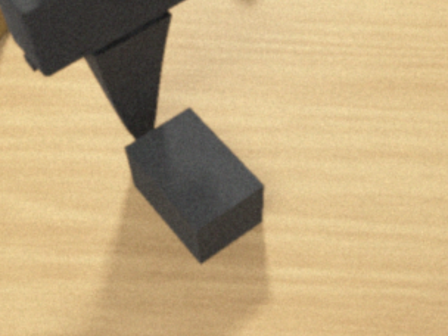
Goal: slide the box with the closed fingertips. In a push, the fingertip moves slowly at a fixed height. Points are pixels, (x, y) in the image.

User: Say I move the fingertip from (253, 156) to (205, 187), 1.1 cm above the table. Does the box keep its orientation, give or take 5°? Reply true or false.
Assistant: true
